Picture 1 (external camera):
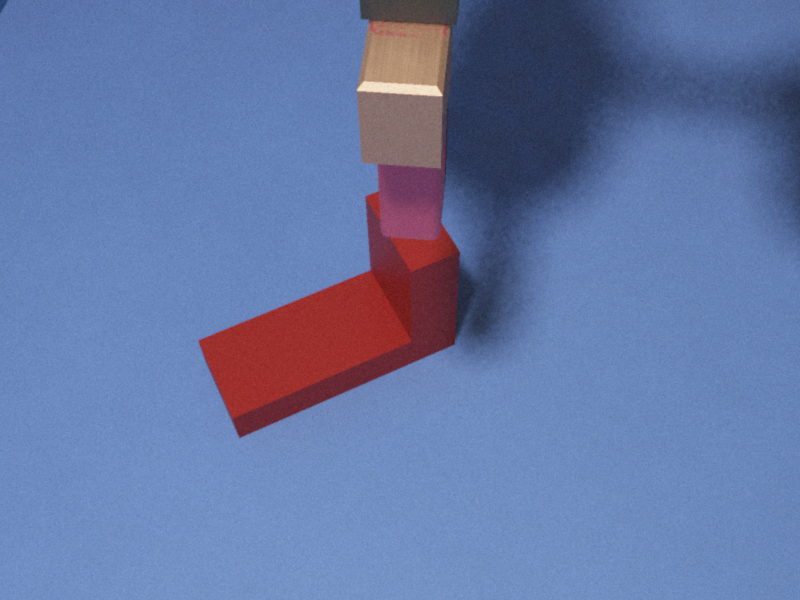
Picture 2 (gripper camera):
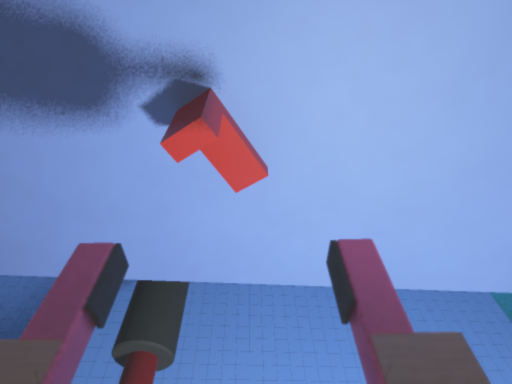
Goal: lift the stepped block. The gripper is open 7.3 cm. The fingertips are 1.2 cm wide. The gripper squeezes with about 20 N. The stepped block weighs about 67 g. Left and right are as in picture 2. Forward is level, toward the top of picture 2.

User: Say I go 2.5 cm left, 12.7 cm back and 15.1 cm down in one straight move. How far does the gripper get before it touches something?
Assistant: All the way
